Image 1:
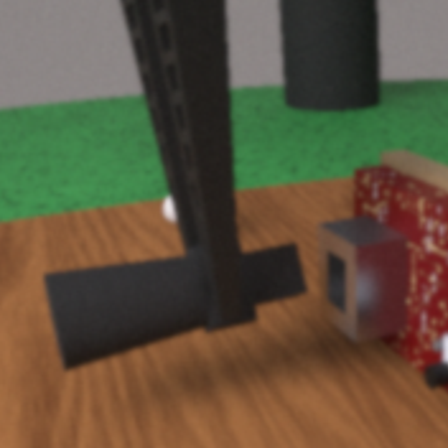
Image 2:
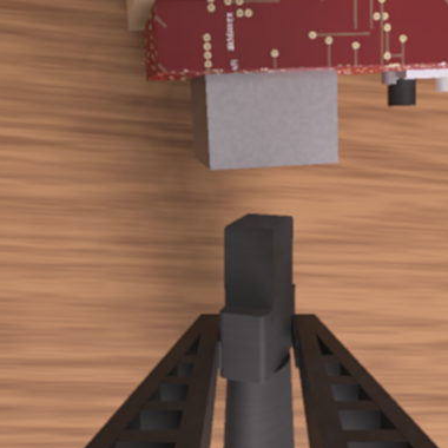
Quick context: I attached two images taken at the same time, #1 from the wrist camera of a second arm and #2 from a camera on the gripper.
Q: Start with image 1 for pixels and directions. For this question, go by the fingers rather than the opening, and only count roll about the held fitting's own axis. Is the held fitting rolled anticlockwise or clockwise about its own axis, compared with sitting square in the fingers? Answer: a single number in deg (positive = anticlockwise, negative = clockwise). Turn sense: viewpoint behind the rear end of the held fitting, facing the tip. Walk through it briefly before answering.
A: Across its tip, its midline runs from (291, 246) to (303, 293)
Square in the fingers, that would run from (294, 246) to (300, 293)
So it's rolled about 18° anticlockwise
So: 18
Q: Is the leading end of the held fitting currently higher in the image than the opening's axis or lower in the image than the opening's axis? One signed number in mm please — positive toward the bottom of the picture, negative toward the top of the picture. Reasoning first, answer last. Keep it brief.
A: Tip at (297, 269), opening at (336, 281)
Gap along the axis ≈ 10.9 mm
Pushed straight in, it lands at (333, 262)
Its miss has a component of 18.8 px toward the top of the picture
Scale that way ≈ 3.66 px/mm
Offset = 18.8 / 3.66 = 5.1 mm
So: -5.1
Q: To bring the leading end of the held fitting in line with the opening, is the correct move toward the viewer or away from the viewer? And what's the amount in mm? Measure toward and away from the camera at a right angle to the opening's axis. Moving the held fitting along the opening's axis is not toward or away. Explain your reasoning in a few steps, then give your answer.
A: Image 1: tip at (297, 269), opening at (336, 281)
Image 2: tip at (259, 220), opening at (260, 159)
Let g be the gap along the axis, d the offset away from image 1's camera, and s the offset downward in image 1
s ≈ -5.1 mm
In image 1 it looks 9.7 mm out along the axis: 0.91 g + 0.42 d = 9.7
In image 2 it looks -0.5 mm across the axis (right is positive): -0.98 d + 0.21 s = -0.5
Solving: g = 10.9 mm, d = -0.6 mm
So: 0.6 mm away
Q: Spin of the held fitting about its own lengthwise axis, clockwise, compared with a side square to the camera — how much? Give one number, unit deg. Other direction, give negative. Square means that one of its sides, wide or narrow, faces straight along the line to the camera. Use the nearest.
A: -6
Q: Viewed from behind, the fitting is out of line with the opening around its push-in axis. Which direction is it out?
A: Counterclockwise
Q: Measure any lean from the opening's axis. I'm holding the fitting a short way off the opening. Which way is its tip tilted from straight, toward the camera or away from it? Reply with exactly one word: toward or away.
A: toward
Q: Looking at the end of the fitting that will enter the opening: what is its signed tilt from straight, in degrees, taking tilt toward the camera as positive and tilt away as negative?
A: 2°
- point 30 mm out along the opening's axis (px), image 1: (233, 301)
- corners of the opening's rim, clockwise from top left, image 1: (326, 248), (345, 261), (346, 315), (327, 300)
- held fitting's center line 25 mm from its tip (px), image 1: (208, 288)
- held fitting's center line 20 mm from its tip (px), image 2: (259, 321)
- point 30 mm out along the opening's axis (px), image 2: (265, 309)
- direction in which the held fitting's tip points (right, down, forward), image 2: [0.00, -0.98, -0.22]
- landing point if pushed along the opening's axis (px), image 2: (257, 162)
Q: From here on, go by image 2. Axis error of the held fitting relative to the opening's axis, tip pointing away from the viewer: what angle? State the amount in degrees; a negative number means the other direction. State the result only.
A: -2
